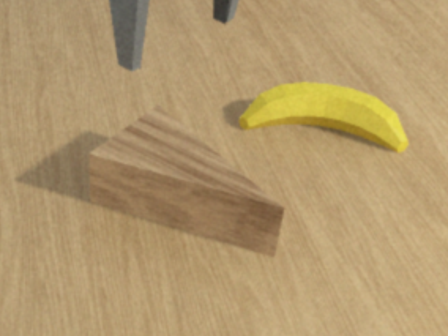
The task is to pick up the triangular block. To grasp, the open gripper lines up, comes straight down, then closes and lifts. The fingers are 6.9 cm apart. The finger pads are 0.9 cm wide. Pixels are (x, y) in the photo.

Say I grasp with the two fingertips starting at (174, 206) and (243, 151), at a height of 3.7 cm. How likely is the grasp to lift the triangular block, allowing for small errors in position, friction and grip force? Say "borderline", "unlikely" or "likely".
likely
